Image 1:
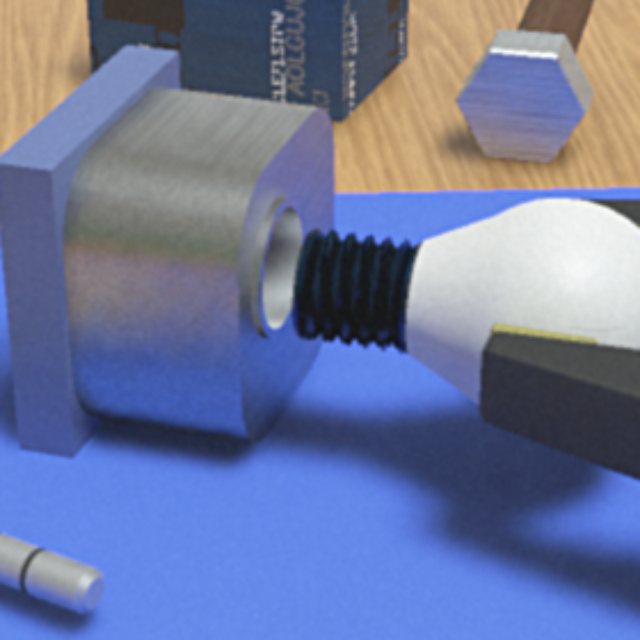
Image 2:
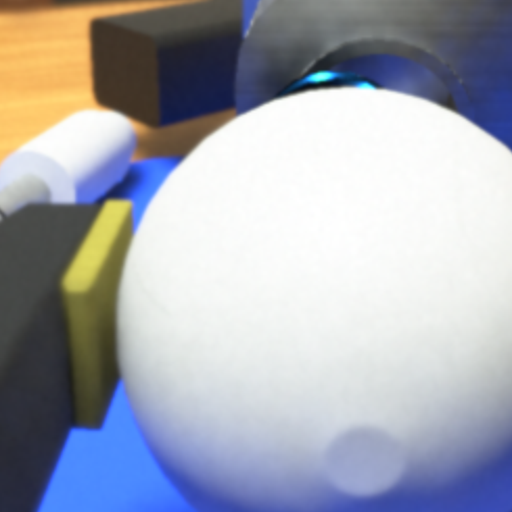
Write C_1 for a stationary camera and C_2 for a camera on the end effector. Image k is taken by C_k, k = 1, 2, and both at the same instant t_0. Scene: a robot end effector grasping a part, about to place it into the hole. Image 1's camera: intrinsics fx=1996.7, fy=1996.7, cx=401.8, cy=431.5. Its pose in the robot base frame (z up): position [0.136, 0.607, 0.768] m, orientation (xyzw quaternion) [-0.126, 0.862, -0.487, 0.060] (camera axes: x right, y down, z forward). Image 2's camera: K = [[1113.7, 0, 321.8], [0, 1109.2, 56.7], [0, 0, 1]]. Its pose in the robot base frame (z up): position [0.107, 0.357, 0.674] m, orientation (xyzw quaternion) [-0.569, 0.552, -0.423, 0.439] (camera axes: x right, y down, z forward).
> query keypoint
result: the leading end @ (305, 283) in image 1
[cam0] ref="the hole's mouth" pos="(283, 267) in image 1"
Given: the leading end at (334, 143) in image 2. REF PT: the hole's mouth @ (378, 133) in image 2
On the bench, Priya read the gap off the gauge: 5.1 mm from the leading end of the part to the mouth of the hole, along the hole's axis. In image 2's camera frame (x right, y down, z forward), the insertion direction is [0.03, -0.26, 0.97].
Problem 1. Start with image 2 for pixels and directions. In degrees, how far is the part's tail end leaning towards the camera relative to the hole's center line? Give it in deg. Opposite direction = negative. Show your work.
Leading end at (334, 143)
50 mm back along its center line: (360, 418)
If it were straight, that would be at (321, 408)
The difference has a component of 11.3 px away from the camera
At about 14.08 px/mm, that's 11.3 / 14.08 = 0.8 mm
Its tail end leans asin(0.8 / 50) = 1° that way, so its leading end points towards the camera
So: -1
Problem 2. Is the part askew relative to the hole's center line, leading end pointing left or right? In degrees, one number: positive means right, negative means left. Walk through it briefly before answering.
Leading end at (334, 143)
50 mm back along its center line: (360, 418)
If it were straight, that would be at (321, 408)
The difference has a component of 38.9 px right
At about 15.99 px/mm, that's 38.9 / 15.99 = 2.4 mm
Its tail end leans asin(2.4 / 50) = 3° that way, so its leading end points left
So: -3
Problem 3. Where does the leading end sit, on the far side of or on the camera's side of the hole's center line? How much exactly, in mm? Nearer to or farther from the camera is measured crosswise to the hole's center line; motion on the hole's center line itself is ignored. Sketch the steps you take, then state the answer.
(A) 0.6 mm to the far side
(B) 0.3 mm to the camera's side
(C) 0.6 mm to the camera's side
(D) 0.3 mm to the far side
Image 2: leading end at (334, 143), hole at (378, 133)
Image 1: leading end at (305, 283), hole at (283, 267)
Let g be the gap along the axis, d the offset away from image 2's camera, and s the offset to the right in image 2
s ≈ -4.8 mm
In image 2 it looks 0.8 mm out along the axis: 0.32 g + 0.94 d + 0.06 s = 0.8
In image 1 it looks 3.6 mm out along the axis: 0.96 g + 0.14 d + 0.25 s = 3.6
Solving: g = 5.1 mm, d = -0.6 mm
So: C
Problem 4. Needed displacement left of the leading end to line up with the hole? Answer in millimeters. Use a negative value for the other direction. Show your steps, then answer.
Leading end at (334, 143), hole at (378, 133)
Gap along the axis ≈ 5.1 mm
Pushed straight in, it lands at (335, 128)
Its miss has a component of 43.2 px left
Scale that way ≈ 9.07 px/mm
Offset = 43.2 / 9.07 = 4.8 mm
So: -4.8
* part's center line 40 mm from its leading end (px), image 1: (576, 320)
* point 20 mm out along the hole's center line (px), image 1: (412, 286)
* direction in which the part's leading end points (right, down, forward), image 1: [-0.97, -0.15, 0.17]
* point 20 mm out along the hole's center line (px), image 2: (383, 202)
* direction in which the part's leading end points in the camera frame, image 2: [-0.02, -0.27, 0.96]
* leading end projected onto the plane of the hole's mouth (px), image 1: (272, 278)
